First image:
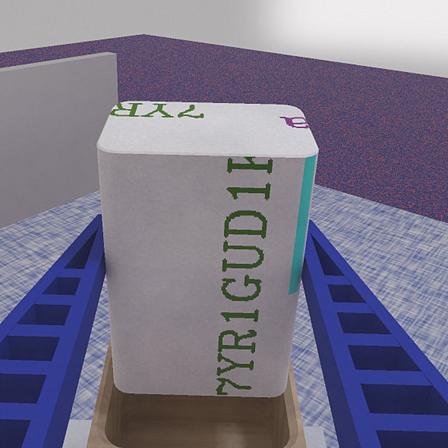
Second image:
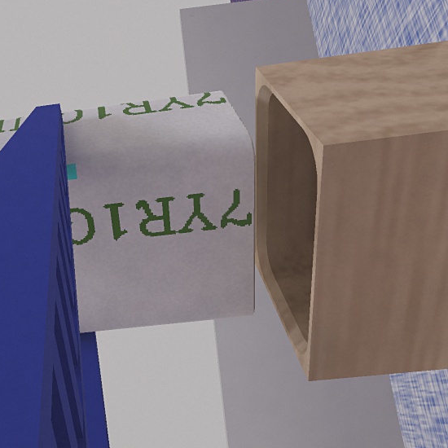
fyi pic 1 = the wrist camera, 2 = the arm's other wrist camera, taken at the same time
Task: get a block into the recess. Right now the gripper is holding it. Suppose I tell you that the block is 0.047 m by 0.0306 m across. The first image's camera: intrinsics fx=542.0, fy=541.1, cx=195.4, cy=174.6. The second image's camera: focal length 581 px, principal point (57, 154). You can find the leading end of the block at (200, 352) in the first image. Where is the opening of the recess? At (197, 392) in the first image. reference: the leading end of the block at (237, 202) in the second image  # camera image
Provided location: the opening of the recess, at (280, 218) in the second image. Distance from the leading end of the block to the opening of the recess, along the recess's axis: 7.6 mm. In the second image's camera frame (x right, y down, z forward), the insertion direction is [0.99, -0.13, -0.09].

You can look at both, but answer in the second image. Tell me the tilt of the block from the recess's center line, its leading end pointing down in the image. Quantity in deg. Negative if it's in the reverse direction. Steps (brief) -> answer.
Leading end at (237, 202)
30 mm back along its center line: (108, 217)
If it were straight, that would be at (108, 217)
The difference has a component of 0.0 px down in the image
At about 4.26 px/mm, that's 0.0 / 4.26 = 0.0 mm
Its tail end leans asin(0.0 / 30) = 0° that way
Answer: 0
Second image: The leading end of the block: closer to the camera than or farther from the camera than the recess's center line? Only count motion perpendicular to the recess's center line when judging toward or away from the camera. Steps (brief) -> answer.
The second image: leading end at (237, 202), recess at (280, 218)
The first image: leading end at (200, 352), recess at (197, 392)
Let g be the gap along the axis, d the offset away from the second image's camera, and s the offset downward in the second image
s ≈ -4.7 mm
In the second image it looks 8.9 mm out along the axis: 0.97 g + 0.26 d = 8.9
In the first image it looks 0.4 mm across the axis (right is positive): -0.58 d - 0.82 s = 0.4
Solving: g = 7.6 mm, d = 6.0 mm
Answer: Farther
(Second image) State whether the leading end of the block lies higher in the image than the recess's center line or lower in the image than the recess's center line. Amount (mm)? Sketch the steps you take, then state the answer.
Leading end at (237, 202), recess at (280, 218)
Gap along the axis ≈ 7.6 mm
Pushed straight in, it lands at (270, 198)
Its miss has a component of 20.9 px up in the image
Scale that way ≈ 4.48 px/mm
Offset = 20.9 / 4.48 = 4.7 mm
Answer: 4.7 mm higher
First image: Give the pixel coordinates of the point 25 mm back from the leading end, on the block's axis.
(202, 284)
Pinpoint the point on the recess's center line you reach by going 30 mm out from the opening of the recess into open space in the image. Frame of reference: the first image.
(200, 311)
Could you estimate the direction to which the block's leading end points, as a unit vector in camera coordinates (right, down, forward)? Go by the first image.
[-0.02, 0.89, 0.46]
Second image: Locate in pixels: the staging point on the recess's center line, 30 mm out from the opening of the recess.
(144, 233)
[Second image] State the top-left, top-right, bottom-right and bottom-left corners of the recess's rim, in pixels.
(259, 85), (314, 153), (303, 357), (258, 260)
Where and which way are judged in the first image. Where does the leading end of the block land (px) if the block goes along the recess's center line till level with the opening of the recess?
(199, 371)
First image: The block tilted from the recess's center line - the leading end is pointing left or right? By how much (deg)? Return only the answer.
0°
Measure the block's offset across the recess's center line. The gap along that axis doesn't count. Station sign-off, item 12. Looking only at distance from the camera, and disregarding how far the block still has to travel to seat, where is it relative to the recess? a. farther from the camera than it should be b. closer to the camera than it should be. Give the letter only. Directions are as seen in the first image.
a
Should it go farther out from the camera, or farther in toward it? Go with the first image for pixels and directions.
Farther in toward the camera, 7.5 mm.
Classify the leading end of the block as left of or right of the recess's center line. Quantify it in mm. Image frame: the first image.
0.4 mm right
